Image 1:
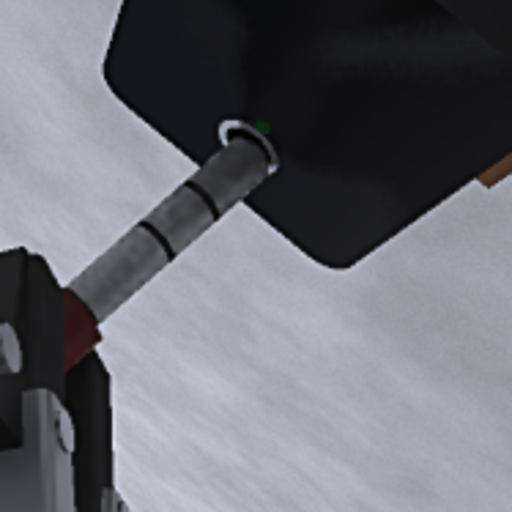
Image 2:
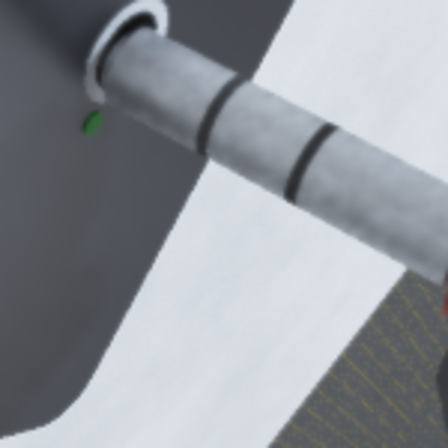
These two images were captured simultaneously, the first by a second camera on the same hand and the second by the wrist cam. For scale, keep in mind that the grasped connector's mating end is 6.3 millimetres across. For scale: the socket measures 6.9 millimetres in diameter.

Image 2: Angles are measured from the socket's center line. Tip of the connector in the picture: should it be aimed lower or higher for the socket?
higher
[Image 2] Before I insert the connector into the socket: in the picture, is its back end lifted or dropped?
Lifted
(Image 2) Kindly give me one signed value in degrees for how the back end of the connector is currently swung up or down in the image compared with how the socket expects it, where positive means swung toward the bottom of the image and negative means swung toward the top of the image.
-6°
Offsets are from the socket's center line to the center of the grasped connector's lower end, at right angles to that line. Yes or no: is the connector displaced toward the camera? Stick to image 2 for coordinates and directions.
Yes
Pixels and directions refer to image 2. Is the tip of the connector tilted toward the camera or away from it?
toward
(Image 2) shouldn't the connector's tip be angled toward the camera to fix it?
no
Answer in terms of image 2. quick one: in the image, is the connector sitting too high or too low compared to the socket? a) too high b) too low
b
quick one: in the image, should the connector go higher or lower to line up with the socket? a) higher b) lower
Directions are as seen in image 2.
a
